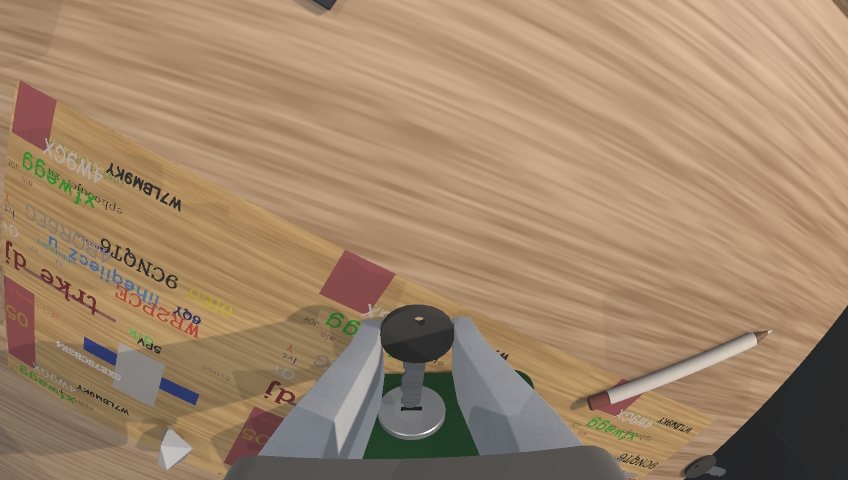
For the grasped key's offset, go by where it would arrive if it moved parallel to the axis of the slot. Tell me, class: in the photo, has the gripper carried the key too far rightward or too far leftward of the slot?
It has carried it too far leftward.

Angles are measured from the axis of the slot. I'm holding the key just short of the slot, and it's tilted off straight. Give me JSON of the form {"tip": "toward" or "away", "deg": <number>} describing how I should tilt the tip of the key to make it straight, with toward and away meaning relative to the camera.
{"tip": "toward", "deg": 2}

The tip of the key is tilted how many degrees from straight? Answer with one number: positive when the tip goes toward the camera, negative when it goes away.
-2°

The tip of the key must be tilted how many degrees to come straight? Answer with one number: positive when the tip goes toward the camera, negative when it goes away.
+2°

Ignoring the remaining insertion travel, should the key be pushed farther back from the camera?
Yes.

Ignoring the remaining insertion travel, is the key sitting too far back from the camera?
No.

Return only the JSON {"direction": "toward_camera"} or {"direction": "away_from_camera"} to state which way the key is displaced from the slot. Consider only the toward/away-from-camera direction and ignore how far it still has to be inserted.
{"direction": "toward_camera"}

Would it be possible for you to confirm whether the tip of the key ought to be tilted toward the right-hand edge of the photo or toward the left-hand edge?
It ought to be tilted toward the right-hand edge.
